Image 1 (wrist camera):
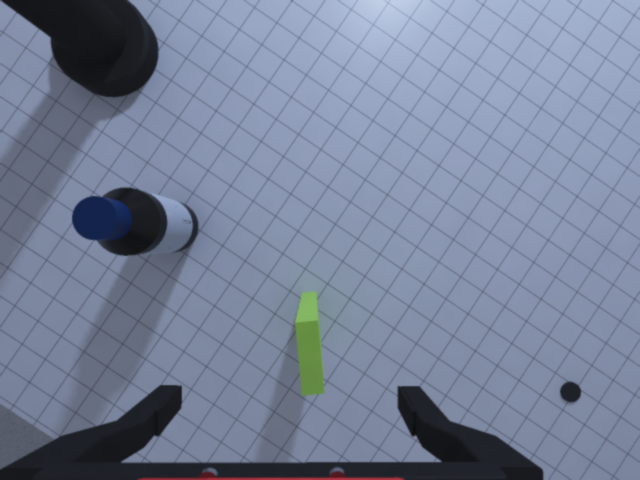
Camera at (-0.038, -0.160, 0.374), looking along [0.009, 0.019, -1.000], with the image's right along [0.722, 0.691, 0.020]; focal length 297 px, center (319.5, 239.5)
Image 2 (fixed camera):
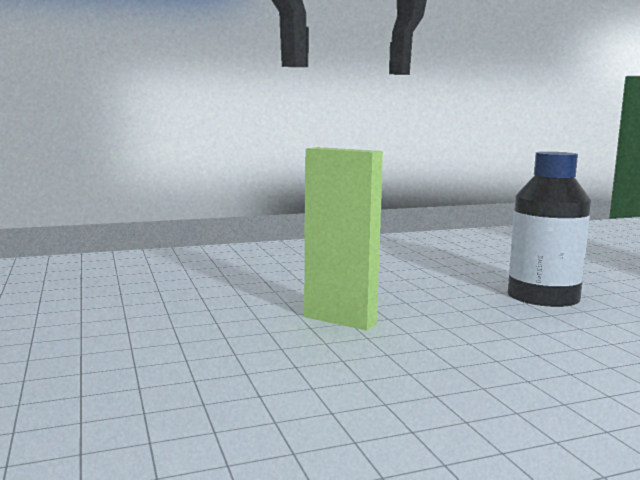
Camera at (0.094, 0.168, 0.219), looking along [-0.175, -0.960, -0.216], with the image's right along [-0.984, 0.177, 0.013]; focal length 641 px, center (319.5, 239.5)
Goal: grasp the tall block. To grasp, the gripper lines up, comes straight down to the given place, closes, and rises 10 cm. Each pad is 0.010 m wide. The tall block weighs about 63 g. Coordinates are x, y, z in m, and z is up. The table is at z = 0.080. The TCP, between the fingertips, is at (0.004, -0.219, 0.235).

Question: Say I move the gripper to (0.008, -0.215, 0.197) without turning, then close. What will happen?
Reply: The fingers miss it, and close on air.
